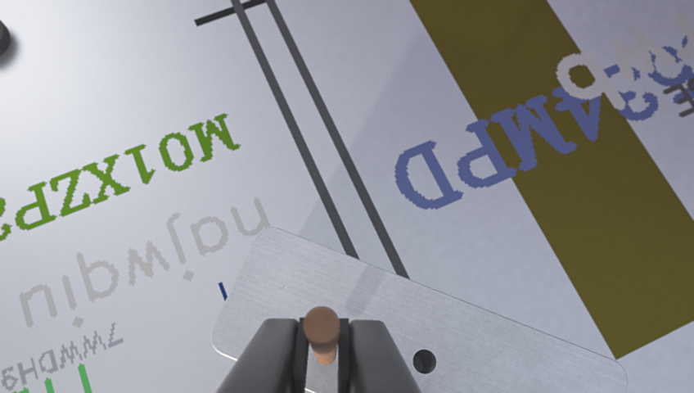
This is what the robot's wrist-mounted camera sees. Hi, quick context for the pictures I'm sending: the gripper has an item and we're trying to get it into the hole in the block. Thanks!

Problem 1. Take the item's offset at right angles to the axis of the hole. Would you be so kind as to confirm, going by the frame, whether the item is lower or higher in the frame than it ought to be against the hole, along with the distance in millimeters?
Higher, 1 mm

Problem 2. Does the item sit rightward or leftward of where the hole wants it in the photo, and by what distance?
Leftward, 25 mm

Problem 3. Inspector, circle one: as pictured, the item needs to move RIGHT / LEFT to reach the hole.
Right

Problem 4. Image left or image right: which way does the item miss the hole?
Image left
